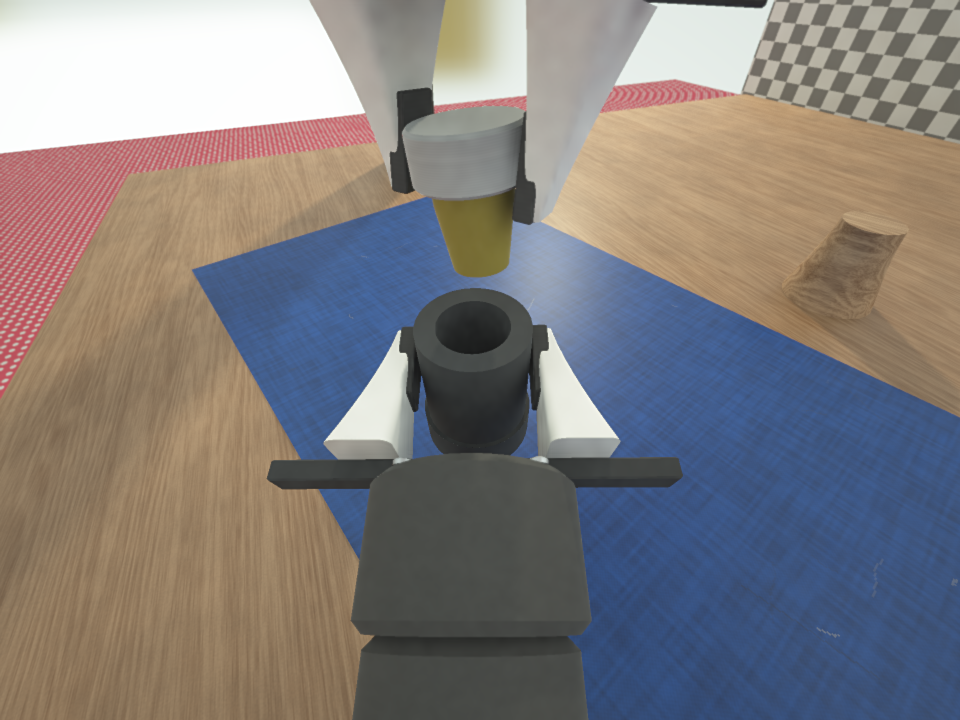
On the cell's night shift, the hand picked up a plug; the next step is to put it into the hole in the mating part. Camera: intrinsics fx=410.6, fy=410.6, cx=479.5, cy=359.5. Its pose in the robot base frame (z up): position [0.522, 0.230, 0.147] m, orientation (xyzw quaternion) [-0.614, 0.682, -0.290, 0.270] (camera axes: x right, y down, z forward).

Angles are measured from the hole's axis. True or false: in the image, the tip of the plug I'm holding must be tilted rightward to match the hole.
False
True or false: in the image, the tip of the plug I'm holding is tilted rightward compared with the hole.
True
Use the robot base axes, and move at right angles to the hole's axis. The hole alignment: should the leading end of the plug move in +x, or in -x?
-x
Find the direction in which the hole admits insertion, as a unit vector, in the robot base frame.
[0.09, -0.02, -1.00]
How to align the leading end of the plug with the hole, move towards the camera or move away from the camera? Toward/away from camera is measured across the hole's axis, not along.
Towards
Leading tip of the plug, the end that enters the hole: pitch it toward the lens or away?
Away
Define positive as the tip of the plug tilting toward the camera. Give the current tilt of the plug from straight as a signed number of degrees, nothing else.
8
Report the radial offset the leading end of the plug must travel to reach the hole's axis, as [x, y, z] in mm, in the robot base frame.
[-15.9, 4.6, -1.6]
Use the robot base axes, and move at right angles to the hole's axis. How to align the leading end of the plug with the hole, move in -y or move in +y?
+y
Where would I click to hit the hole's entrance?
[472, 326]
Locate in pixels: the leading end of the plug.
[481, 263]
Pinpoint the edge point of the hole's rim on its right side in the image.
[510, 324]
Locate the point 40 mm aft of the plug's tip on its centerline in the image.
[465, 121]
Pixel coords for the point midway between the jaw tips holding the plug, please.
[468, 200]
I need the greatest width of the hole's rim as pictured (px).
76 px
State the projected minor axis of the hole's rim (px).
53 px
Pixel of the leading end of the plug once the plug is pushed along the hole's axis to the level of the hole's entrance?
[482, 292]
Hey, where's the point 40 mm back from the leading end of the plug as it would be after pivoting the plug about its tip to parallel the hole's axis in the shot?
[477, 127]
